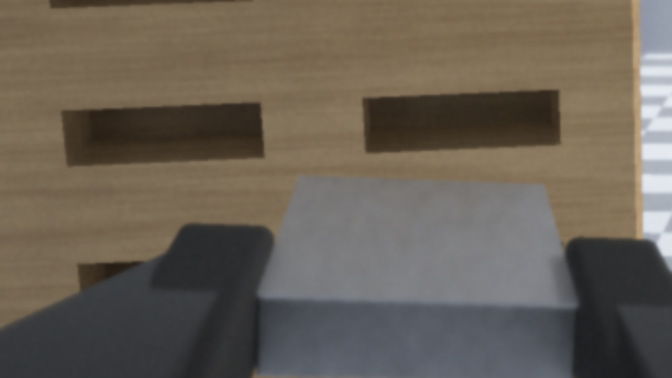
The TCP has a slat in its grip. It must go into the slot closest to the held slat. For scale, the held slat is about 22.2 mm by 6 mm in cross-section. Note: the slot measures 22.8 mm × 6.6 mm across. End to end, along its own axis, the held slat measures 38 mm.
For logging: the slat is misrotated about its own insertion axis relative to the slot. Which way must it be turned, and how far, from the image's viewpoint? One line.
counterclockwise 5 degrees
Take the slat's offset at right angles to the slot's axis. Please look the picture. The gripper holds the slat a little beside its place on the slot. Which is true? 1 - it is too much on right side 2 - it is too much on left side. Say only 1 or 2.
2
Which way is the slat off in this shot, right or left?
It's off to the left.
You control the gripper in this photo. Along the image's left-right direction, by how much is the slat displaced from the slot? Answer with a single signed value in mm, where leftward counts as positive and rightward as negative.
+4.4 mm
